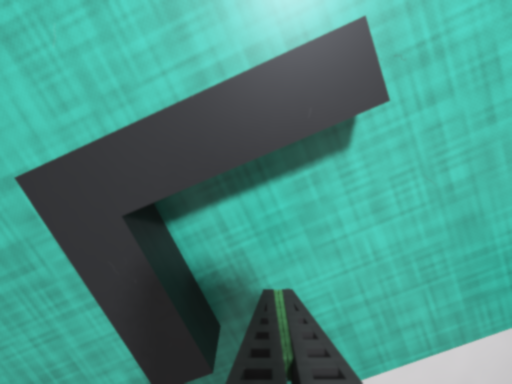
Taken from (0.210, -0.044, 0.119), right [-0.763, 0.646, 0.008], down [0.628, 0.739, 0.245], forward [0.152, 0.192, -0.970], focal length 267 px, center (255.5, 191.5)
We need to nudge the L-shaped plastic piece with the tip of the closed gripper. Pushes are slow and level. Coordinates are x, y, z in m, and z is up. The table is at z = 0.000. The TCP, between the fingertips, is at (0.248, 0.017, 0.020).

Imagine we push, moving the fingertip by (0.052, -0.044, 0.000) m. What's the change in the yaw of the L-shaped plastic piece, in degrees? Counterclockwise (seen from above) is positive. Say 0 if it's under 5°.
-26
